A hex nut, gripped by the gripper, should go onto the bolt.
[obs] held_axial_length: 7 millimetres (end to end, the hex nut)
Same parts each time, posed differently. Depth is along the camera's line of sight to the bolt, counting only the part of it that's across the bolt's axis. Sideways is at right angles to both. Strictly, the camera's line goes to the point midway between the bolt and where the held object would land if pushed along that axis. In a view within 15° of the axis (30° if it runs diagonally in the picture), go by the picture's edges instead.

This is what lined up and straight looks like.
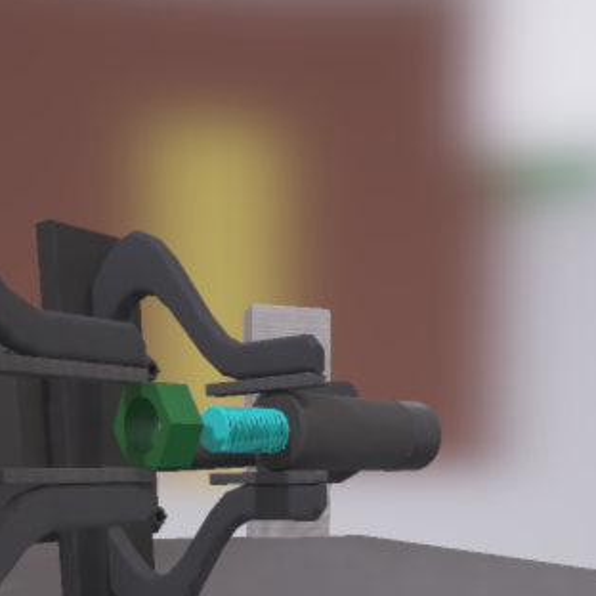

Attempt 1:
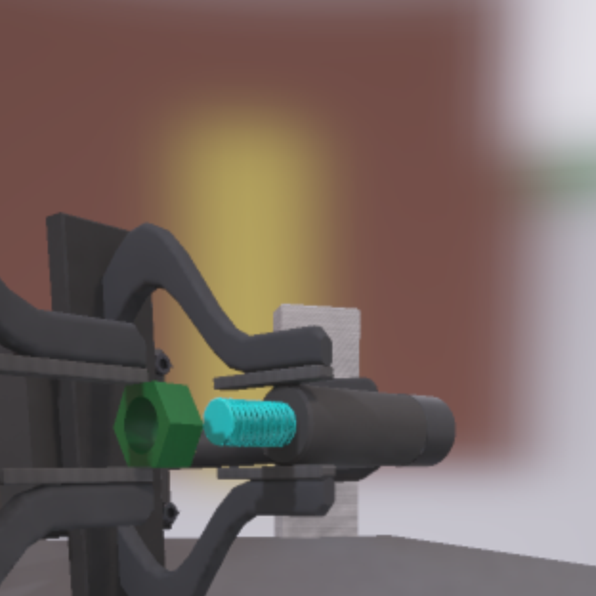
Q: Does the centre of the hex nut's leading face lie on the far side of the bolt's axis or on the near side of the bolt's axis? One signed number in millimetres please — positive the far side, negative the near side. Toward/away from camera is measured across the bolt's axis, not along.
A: +2
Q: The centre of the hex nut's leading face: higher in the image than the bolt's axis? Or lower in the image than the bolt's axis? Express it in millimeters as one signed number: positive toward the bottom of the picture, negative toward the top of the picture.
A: +1
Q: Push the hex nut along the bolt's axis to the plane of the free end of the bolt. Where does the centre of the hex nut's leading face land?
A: [209, 429]

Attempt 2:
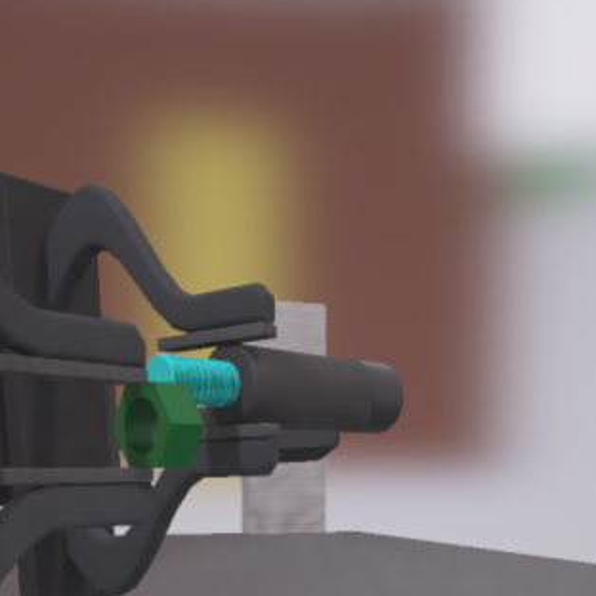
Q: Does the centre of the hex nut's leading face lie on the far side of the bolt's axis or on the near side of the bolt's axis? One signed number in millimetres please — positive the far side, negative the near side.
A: -6
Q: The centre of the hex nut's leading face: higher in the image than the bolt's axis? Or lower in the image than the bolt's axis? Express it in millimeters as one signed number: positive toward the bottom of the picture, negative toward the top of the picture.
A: +8
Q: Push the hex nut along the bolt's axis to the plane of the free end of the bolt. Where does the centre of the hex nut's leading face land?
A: [180, 427]

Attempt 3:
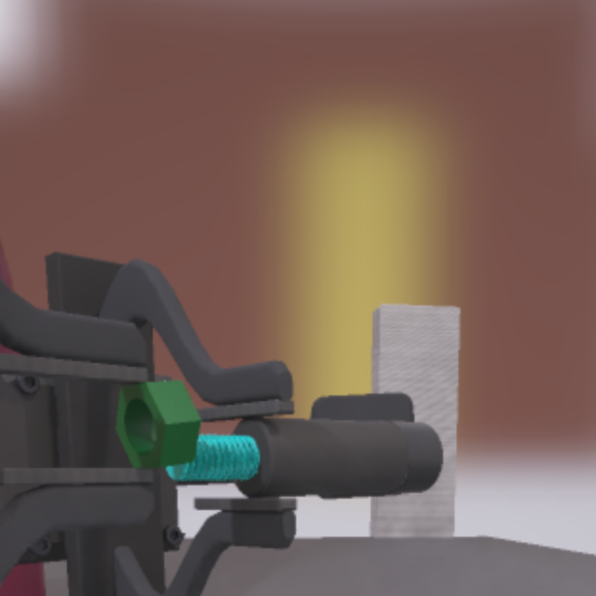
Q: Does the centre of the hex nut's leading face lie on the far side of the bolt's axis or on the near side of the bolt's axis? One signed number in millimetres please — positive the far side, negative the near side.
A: -6
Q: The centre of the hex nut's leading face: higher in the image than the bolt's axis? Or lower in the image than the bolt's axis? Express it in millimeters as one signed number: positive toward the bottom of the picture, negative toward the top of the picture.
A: -6
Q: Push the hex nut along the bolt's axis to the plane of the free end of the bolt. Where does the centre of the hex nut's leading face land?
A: [192, 423]

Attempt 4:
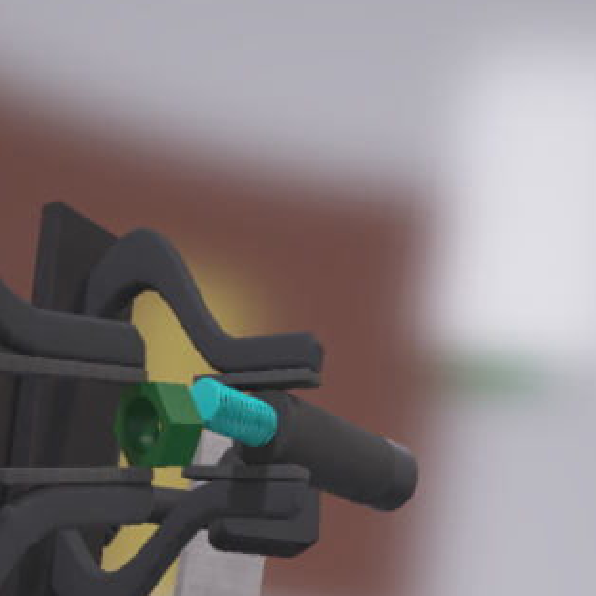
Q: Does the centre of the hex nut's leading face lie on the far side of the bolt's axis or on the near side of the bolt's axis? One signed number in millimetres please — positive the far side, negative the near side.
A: +1
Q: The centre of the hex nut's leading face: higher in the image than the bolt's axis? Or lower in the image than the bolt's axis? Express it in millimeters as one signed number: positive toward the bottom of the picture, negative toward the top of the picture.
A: +5
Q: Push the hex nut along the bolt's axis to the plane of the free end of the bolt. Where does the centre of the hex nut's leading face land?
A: [184, 430]

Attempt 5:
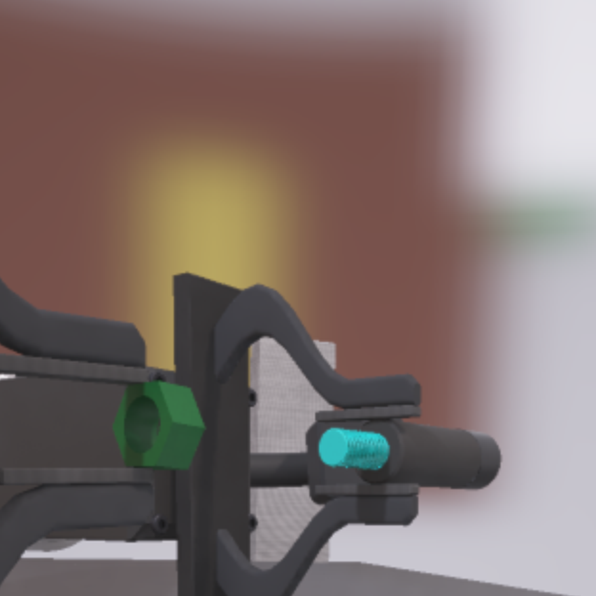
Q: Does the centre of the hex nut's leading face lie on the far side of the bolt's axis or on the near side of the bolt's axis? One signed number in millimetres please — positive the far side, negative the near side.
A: -5
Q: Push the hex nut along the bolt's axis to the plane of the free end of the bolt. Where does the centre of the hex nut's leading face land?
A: [352, 447]

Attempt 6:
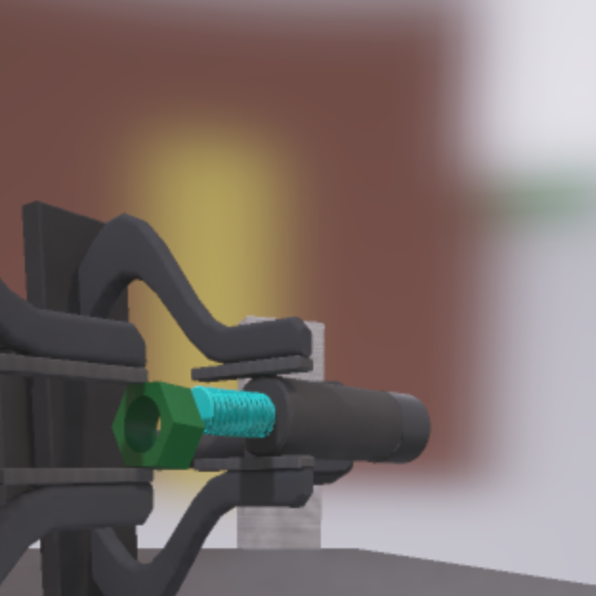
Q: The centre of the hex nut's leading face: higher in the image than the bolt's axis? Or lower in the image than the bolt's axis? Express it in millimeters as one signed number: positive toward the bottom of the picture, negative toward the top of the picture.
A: +4
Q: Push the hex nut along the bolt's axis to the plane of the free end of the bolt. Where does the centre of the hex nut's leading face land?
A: [196, 431]

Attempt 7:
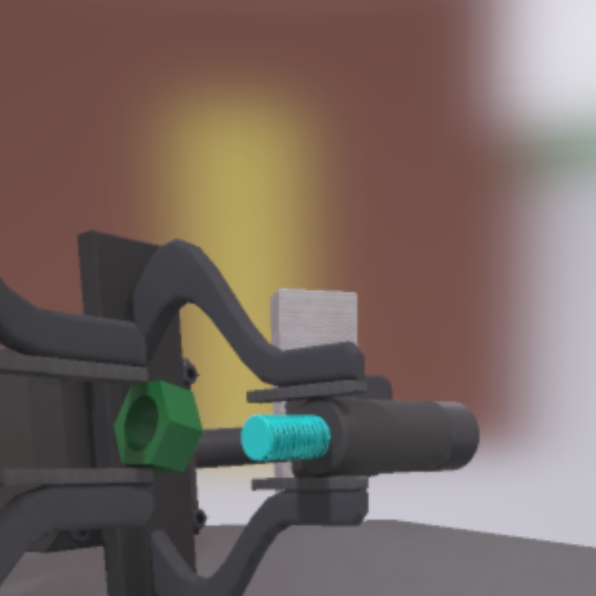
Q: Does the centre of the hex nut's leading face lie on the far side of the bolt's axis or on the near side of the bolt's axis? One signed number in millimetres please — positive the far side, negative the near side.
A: +4
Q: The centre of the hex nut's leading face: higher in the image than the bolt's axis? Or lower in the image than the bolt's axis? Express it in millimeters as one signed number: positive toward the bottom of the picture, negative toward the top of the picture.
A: -1
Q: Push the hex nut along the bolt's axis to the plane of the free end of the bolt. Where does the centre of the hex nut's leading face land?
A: [241, 433]
